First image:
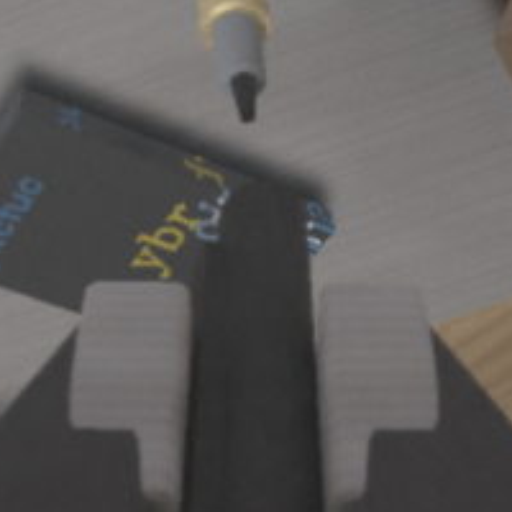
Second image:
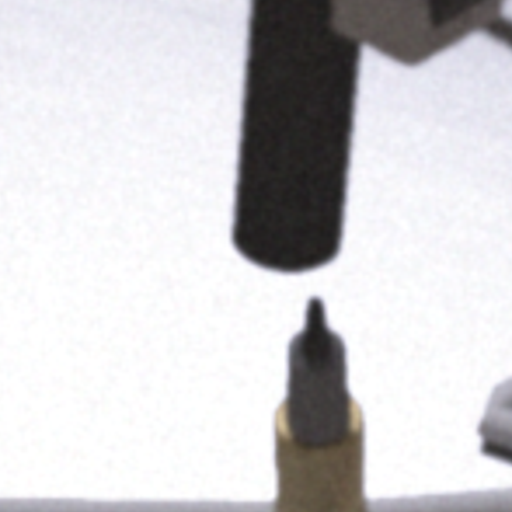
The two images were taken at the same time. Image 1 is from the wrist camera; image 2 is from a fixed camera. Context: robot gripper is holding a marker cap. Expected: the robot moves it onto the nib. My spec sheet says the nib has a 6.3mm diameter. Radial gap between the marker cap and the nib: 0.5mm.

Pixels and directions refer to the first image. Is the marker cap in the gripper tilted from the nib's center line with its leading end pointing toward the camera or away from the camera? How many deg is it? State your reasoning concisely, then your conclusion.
If it were straight, the marker cap would be seen about 45° from end-on
It's seen about 30° from end-on
Its rear end leans 45 - 30 = 15° toward the camera, so its leading end points away from the camera
So: Away, 15°
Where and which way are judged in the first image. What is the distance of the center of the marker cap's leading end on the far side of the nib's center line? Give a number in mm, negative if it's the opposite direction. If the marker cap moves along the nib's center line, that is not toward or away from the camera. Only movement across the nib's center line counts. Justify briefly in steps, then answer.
The first image: leading end at (262, 219), nib at (247, 117)
The second image: leading end at (286, 243), nib at (315, 302)
Let g be the gap along the axis, d the offset away from the first image's camera, and s the offset to the right in the first image
s ≈ 0.1 mm
In the first image it looks 11.5 mm out along the axis: 0.65 g + 0.76 d = 11.5
In the second image it looks 5.2 mm out along the axis: 0.64 g - 0.63 d - 0.44 s = 5.2
Solving: g = 12.5 mm, d = 4.4 mm
So: 4.4
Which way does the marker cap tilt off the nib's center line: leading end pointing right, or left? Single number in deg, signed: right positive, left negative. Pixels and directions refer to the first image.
4
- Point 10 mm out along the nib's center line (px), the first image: (255, 175)
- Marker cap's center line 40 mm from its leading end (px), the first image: (264, 448)
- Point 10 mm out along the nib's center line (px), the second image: (313, 230)
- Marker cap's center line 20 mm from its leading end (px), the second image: (303, 52)
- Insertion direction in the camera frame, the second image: [0.00, 0.71, 0.70]
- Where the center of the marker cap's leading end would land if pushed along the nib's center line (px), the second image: (289, 335)
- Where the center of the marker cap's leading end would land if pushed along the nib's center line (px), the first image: (252, 144)
